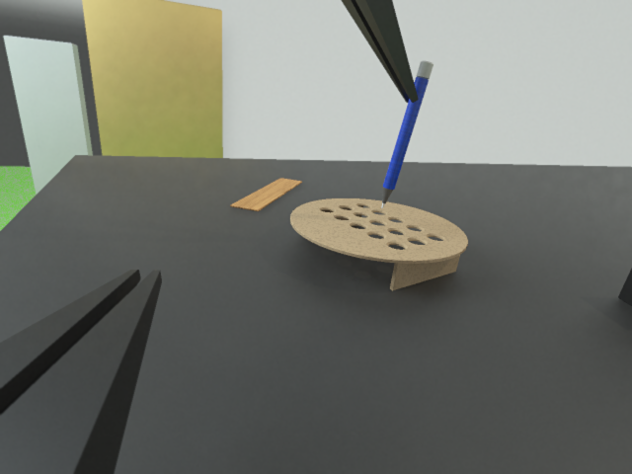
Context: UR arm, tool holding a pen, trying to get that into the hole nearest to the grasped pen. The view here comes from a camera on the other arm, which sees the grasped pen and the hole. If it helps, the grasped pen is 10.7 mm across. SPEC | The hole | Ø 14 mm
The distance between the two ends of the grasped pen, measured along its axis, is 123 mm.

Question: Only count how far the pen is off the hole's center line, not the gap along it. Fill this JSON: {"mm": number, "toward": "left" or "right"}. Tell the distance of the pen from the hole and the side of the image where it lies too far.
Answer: {"mm": 1.5, "toward": "right"}

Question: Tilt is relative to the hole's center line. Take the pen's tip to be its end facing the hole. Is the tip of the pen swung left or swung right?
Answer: It's swung left.

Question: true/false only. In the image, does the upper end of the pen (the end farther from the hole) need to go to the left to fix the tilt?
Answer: true
